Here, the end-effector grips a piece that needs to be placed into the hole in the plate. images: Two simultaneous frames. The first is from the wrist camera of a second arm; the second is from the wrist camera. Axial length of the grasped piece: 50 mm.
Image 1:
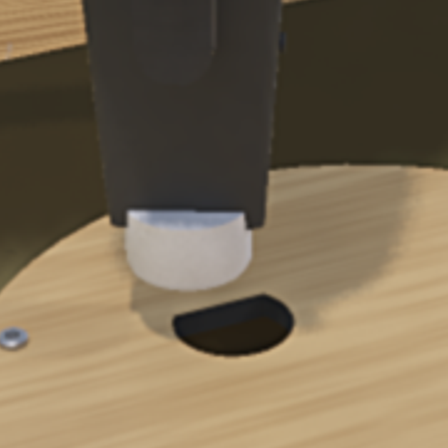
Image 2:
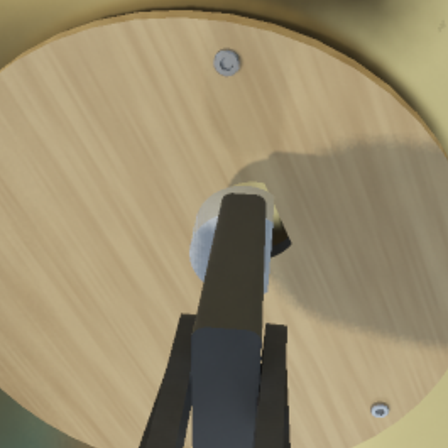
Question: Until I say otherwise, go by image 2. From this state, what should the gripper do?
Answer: Roll the piece 26 degrees counterclockwise, as seen from its rear end. Move the piece 2.0 mm right and 6.9 mm farther from the camera. Then push it straight in.
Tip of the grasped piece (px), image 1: (189, 259)
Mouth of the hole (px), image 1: (233, 321)
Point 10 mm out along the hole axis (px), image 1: (232, 271)
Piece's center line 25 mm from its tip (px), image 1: (185, 117)
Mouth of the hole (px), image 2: (254, 222)
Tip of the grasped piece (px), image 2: (244, 226)
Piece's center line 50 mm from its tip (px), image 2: (224, 399)
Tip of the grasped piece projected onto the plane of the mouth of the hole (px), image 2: (248, 194)
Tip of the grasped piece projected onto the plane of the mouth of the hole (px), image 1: (191, 326)
